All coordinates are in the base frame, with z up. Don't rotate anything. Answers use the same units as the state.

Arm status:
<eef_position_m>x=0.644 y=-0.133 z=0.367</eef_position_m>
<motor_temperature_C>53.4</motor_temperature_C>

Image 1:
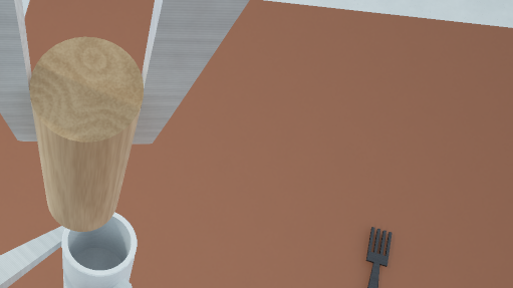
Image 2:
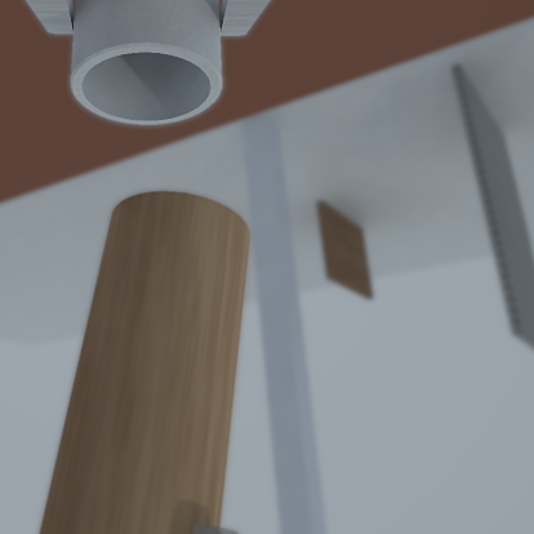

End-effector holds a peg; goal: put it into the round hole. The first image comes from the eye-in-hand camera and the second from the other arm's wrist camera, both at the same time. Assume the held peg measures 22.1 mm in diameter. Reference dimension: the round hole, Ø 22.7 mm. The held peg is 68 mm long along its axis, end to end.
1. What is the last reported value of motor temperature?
53.4 C

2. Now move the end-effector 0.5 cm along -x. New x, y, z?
x=0.639 y=-0.133 z=0.367
